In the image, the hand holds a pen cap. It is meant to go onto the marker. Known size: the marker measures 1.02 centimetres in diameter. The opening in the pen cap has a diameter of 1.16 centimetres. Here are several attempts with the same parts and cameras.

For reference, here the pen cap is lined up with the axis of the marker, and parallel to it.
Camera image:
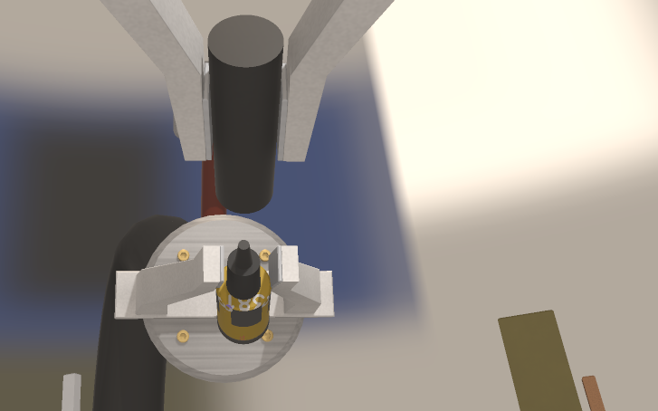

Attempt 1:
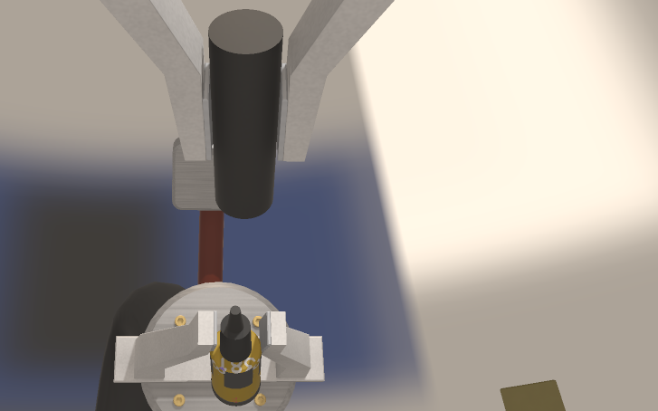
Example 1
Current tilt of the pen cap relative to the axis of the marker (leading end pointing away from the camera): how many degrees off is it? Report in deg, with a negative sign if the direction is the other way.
0
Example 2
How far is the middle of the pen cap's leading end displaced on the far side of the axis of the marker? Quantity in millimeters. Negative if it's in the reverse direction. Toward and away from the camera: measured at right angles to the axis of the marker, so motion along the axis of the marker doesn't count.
+0.8
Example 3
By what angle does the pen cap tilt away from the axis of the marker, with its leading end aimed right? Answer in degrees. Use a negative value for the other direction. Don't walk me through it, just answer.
0

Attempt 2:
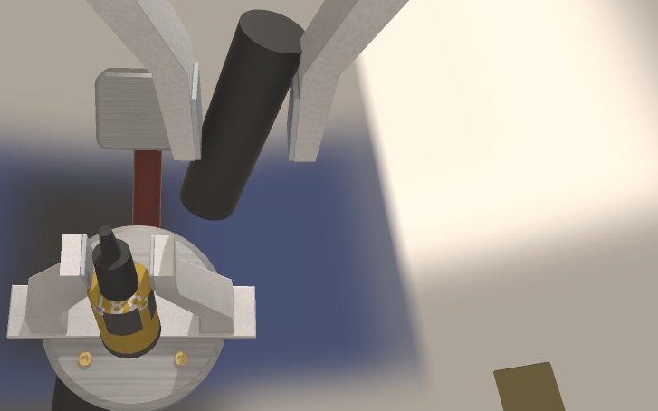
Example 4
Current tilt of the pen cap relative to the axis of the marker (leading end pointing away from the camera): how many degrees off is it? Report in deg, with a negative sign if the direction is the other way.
-2
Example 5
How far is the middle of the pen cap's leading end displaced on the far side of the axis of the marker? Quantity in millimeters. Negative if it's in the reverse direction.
+2.3
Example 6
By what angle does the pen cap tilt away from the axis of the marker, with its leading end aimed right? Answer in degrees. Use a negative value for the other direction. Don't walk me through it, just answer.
-18

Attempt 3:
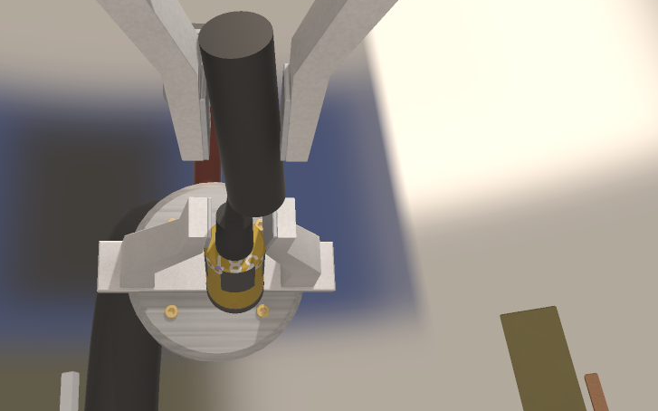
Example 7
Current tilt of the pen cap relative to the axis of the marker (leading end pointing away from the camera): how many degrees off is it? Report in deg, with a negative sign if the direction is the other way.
-4
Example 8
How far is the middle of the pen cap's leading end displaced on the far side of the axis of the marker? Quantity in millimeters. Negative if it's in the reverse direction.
-0.7
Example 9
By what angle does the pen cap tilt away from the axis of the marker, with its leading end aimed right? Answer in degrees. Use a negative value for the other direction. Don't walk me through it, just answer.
+6

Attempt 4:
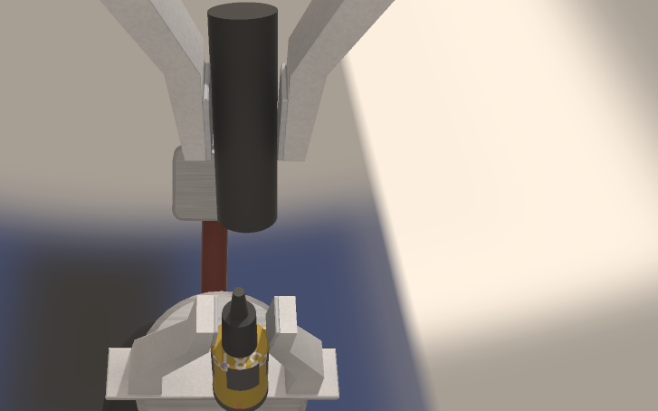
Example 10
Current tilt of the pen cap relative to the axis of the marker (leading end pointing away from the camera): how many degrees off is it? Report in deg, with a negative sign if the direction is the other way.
-15
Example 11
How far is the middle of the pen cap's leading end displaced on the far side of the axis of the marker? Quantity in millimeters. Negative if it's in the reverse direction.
-0.4
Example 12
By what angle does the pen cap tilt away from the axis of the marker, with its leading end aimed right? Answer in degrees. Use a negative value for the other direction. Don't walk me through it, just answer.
+1
